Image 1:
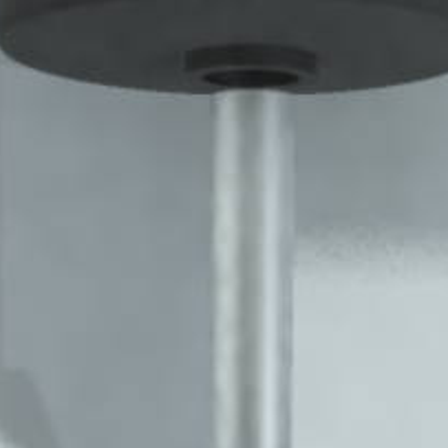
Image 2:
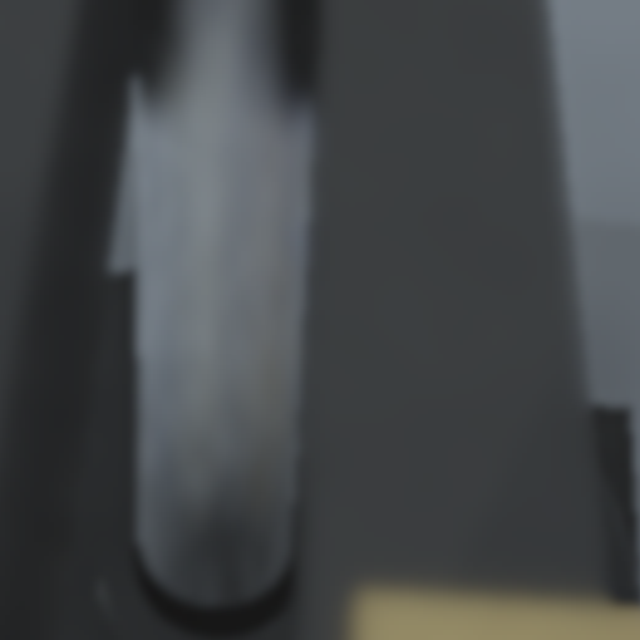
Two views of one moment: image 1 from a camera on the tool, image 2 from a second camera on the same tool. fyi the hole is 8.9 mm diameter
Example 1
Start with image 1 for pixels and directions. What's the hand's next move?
It's lined up and straight, so guide it straight in.

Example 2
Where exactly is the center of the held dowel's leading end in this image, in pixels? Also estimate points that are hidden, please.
(252, 97)

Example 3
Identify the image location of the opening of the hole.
(250, 78)

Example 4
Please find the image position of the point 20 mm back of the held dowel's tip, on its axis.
(251, 321)

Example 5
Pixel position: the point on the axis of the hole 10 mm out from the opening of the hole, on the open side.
(249, 192)

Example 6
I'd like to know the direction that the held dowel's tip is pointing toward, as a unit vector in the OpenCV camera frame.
[0.01, -0.99, -0.12]

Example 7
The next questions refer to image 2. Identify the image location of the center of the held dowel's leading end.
(216, 535)

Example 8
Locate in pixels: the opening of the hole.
(218, 558)

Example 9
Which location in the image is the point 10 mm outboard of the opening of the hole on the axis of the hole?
(221, 449)

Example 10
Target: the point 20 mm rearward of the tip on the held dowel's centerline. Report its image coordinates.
(221, 304)

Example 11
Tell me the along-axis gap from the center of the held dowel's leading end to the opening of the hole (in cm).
0.16

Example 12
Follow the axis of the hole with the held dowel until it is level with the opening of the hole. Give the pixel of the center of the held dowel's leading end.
(216, 552)

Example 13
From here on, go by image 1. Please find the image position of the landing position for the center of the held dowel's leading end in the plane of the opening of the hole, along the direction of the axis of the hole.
(252, 79)

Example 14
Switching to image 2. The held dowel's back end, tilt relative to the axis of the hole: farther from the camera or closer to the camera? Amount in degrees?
0°
